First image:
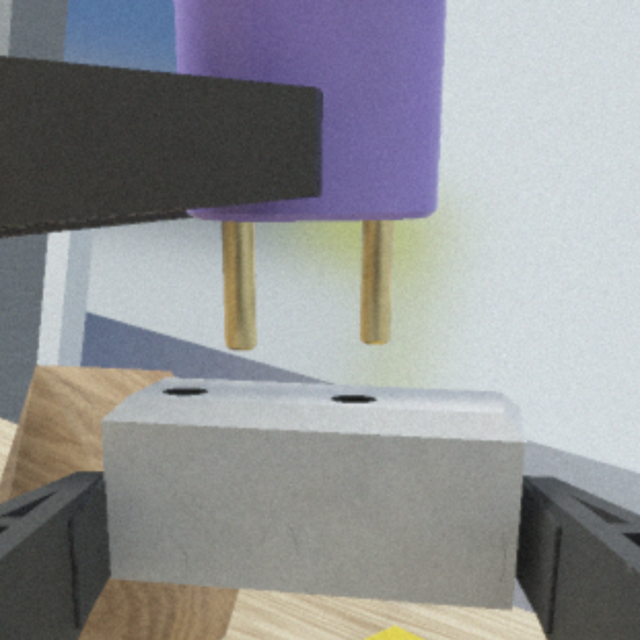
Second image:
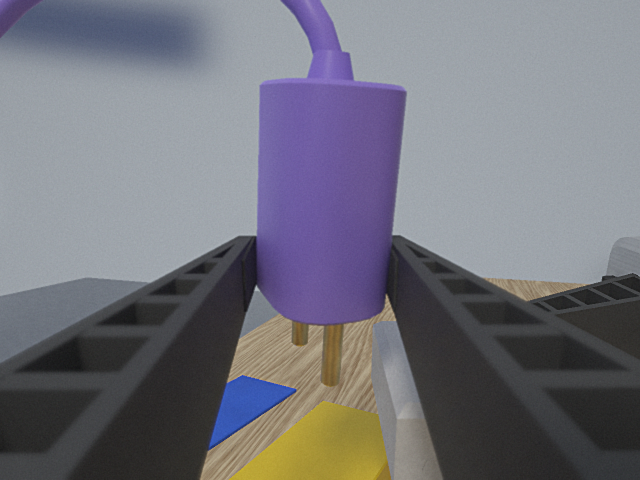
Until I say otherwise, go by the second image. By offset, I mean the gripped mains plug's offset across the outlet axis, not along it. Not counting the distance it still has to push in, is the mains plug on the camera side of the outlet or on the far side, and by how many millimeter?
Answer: On the camera side, 4.3 mm.

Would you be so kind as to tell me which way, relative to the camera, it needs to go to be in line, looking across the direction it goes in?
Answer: Away from the camera

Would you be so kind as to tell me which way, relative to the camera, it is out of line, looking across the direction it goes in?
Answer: Toward the camera

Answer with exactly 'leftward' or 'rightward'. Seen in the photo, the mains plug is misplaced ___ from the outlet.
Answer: leftward

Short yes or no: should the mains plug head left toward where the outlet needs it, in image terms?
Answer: No

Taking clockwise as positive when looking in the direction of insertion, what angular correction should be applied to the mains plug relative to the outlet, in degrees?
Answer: 23°

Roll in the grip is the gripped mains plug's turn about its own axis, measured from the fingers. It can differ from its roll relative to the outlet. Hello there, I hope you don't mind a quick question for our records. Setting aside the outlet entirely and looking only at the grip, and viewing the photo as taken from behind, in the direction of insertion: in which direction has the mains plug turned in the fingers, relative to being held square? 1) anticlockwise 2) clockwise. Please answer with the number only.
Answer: 1

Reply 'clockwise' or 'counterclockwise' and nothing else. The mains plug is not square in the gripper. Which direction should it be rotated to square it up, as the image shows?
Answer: clockwise

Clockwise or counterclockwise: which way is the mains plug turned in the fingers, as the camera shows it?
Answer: counterclockwise

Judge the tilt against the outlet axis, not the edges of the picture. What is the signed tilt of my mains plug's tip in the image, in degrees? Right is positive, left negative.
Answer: -3°

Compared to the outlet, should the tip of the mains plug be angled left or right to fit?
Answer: Right.

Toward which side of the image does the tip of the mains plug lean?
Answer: Left
